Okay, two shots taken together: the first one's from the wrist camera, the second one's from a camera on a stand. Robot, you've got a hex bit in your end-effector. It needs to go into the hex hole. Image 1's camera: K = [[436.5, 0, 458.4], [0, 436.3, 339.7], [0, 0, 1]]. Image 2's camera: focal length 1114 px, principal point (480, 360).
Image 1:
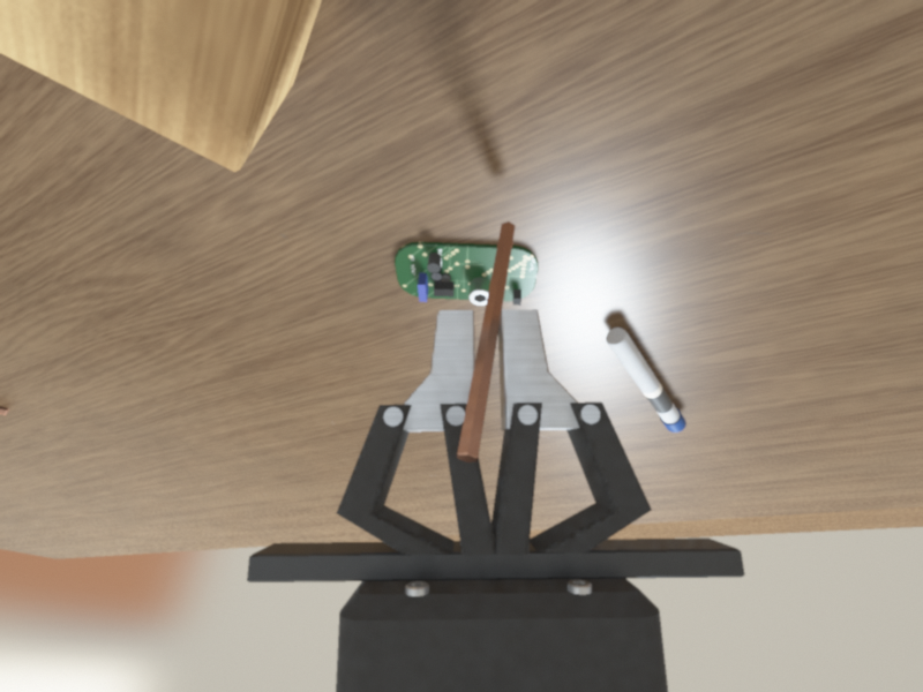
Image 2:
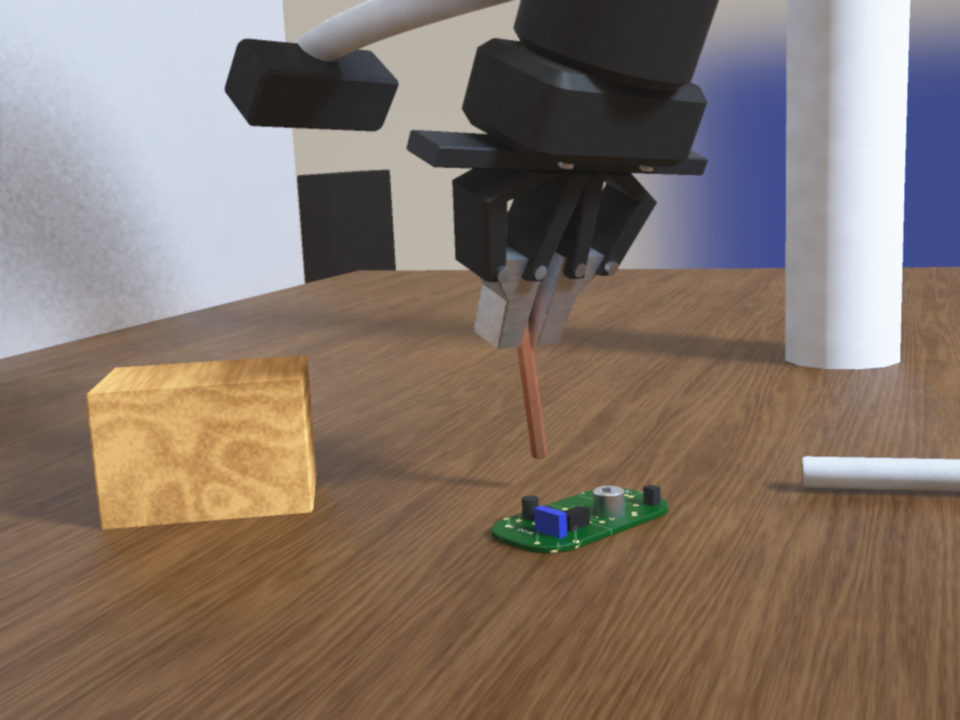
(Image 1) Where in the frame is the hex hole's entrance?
(480, 298)

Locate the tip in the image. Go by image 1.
(508, 227)

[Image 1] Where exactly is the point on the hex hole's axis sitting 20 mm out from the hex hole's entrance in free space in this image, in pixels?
(478, 337)

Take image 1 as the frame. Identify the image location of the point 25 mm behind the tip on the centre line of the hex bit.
(498, 280)

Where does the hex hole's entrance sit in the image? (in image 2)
(608, 489)

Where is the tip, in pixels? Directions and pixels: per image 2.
(539, 456)

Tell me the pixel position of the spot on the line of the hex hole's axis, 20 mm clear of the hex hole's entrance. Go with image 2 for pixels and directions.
(606, 425)

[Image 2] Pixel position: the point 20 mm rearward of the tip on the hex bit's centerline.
(532, 399)

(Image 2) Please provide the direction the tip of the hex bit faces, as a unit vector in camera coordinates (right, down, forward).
[0.14, 0.96, 0.26]

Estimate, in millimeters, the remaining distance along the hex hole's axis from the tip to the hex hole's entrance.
2 mm

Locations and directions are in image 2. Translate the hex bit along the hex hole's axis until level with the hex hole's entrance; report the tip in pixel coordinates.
(540, 461)

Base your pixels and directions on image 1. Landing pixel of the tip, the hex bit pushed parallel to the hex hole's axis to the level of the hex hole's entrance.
(508, 223)

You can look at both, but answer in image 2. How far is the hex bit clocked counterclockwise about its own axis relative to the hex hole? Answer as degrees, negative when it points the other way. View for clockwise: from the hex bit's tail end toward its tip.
0

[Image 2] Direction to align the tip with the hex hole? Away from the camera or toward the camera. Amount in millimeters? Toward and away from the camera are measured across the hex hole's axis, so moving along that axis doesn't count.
33 mm toward

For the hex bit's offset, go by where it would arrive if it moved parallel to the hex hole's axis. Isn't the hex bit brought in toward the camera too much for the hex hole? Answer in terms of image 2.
No

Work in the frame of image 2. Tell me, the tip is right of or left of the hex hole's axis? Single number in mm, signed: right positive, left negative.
-21

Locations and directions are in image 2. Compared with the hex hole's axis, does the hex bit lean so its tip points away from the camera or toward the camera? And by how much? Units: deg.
5° away

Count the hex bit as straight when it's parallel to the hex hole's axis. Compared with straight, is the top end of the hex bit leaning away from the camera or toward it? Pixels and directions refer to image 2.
Toward

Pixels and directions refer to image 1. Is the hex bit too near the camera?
Yes

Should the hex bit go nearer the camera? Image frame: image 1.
No
